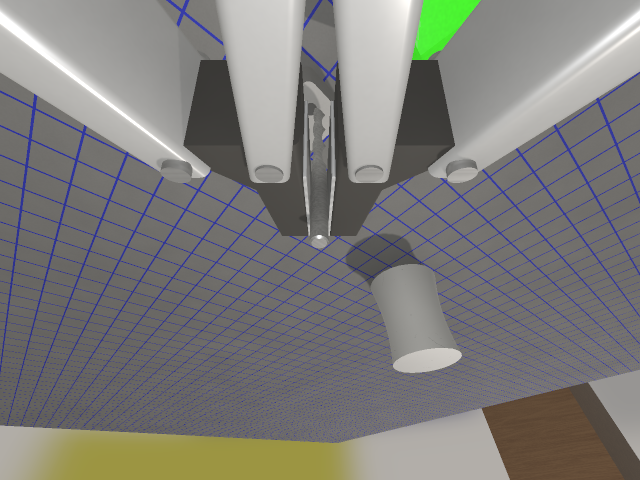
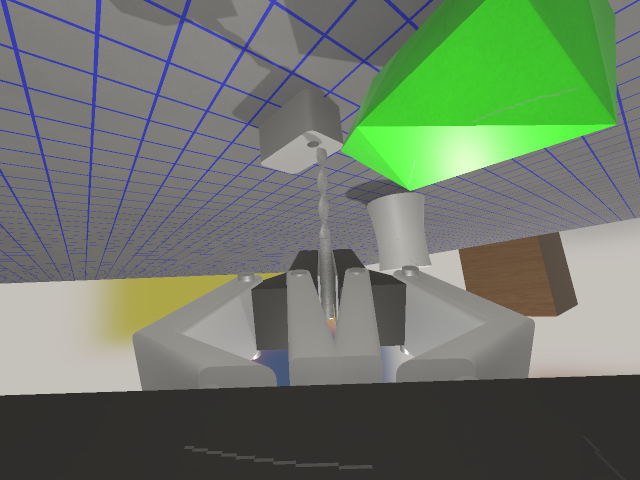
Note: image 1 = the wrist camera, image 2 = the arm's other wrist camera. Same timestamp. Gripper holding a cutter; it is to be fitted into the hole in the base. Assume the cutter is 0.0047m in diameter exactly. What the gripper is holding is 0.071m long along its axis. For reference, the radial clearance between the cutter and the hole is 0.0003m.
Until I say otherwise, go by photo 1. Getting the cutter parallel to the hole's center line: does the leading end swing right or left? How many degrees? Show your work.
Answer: Leading end at x=319, y=112
50 mm back along its center line: x=319, y=189
If it were straight, that would be at x=329, y=185
The difference has a component of 11.0 px left
At about 3.45 px/mm, that's 11.0 / 3.45 = 3.2 mm
Its rear end leans asin(3.2 / 50) = 4° that way, so its leading end points right
So: Left, 4°
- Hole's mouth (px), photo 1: x=310, y=109
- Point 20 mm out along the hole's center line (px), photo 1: x=312, y=132
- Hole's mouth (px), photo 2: x=313, y=144
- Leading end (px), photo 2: x=321, y=149
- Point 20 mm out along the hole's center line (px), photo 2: x=317, y=188
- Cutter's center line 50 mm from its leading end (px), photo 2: x=326, y=265
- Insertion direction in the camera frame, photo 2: [-0.10, -0.98, 0.19]
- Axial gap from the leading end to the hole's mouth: 2.6 mm
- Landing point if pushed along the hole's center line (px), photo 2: x=320, y=143
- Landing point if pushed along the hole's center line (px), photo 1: x=318, y=109
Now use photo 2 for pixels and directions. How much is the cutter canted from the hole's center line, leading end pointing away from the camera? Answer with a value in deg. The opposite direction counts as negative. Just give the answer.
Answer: -1
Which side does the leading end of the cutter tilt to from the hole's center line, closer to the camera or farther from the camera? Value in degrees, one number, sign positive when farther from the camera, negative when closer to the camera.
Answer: -1
